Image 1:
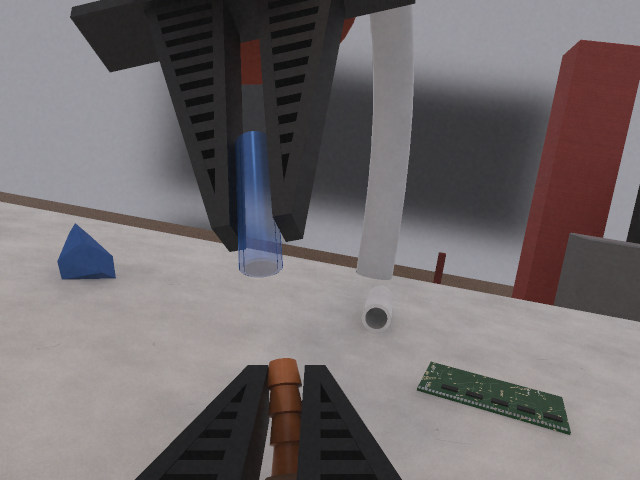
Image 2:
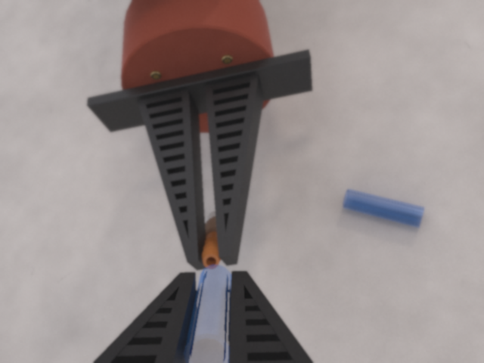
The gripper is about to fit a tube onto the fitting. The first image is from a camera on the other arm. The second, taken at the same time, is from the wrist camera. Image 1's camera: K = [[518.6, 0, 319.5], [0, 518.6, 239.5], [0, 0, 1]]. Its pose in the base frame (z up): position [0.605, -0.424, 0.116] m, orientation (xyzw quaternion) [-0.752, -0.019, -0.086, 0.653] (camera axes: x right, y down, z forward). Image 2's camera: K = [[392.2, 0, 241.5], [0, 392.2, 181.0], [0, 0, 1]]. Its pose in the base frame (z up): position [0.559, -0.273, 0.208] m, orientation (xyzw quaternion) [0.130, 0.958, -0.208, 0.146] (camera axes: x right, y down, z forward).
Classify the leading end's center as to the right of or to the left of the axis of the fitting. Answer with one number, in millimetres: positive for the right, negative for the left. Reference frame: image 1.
-3.6
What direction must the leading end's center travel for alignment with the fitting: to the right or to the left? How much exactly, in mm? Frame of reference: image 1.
3.6 mm right
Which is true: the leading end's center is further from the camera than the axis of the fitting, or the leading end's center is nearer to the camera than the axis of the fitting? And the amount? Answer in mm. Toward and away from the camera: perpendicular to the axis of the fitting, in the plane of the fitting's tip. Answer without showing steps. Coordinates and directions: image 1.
2.5 mm nearer
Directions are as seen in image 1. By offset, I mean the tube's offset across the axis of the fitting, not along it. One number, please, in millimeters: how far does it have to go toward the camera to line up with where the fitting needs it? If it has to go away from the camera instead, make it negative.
-2.5 mm
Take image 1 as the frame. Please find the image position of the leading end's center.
(261, 268)
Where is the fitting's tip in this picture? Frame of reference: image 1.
(282, 362)
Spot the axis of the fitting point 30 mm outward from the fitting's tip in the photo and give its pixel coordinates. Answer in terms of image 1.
(274, 244)
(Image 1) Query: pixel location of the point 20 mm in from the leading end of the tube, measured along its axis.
(257, 198)
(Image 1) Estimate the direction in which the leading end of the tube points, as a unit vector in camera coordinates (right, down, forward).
[0.10, 0.87, -0.48]
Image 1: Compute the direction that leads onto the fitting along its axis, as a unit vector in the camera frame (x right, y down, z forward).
[0.10, 0.87, -0.48]
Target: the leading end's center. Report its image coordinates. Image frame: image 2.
(215, 279)
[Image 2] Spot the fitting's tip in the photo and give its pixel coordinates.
(211, 261)
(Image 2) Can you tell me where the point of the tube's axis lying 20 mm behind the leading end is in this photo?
(212, 312)
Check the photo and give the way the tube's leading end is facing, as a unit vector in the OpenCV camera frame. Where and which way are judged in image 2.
[-0.02, -0.20, 0.98]
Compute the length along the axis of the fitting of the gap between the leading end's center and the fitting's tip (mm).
22.2
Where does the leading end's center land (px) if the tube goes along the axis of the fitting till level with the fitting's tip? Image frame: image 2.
(218, 253)
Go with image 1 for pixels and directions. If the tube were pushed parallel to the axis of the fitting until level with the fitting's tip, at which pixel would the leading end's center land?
(265, 360)
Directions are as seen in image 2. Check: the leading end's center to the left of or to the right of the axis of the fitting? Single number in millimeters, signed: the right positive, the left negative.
+2.4
